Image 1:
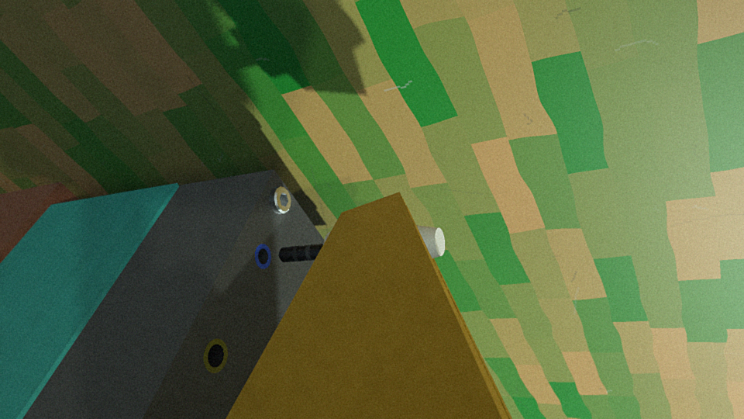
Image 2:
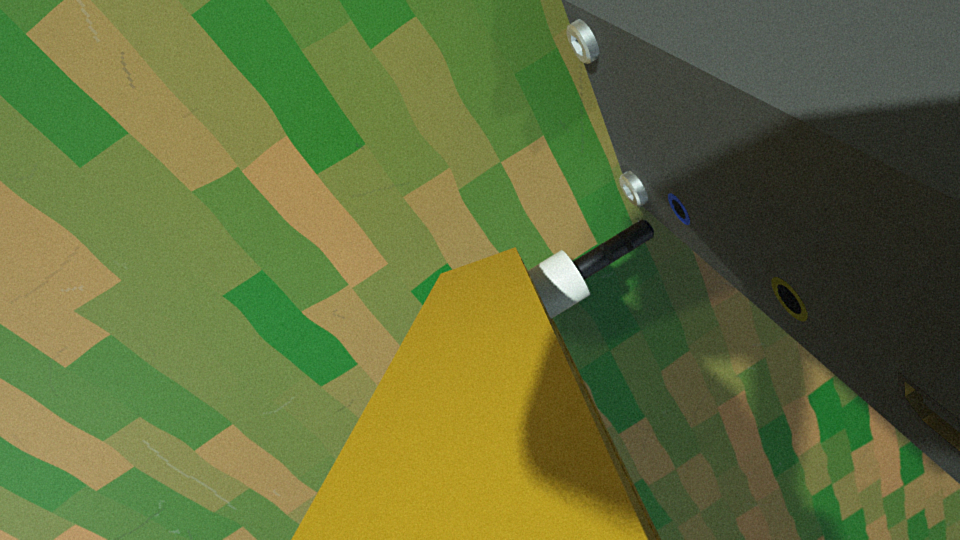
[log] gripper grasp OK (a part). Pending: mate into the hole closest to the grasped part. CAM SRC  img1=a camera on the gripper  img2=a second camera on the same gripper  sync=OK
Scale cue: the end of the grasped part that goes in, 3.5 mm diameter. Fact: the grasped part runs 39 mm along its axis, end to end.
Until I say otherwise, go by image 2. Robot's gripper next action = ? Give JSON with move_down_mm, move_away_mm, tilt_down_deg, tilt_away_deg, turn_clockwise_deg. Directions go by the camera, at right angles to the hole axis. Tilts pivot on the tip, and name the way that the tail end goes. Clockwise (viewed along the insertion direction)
{"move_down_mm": 0.0, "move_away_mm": 0.0, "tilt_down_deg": 0, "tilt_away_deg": 0, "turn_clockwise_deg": 0}
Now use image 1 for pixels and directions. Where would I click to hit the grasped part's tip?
[281, 254]
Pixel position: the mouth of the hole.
[263, 256]
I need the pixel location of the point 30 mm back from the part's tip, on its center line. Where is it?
[400, 245]
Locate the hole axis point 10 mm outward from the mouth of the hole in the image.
[298, 253]
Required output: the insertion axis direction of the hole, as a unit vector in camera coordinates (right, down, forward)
[-0.88, 0.10, 0.46]
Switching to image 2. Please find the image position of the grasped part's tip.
[649, 226]
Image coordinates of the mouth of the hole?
[679, 209]
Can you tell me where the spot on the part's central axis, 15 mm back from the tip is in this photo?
[569, 275]
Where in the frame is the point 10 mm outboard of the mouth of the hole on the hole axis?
[625, 241]
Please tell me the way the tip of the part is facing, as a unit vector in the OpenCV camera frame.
[0.85, -0.52, 0.01]
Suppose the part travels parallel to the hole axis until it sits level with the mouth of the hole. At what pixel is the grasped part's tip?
[679, 209]
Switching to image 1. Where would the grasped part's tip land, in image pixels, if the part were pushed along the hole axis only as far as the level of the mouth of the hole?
[263, 256]
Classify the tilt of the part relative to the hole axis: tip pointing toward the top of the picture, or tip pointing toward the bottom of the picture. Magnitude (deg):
0°
